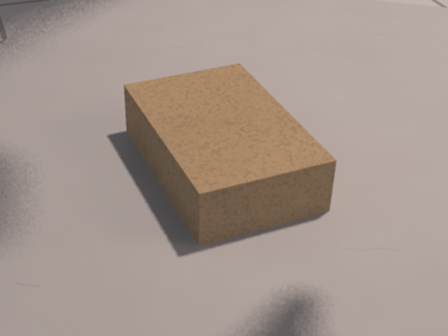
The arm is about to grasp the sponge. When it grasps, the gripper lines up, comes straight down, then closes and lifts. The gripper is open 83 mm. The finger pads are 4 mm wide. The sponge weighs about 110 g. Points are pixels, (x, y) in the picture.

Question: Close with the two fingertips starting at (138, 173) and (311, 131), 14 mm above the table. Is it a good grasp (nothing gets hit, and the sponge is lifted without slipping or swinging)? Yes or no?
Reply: Yes
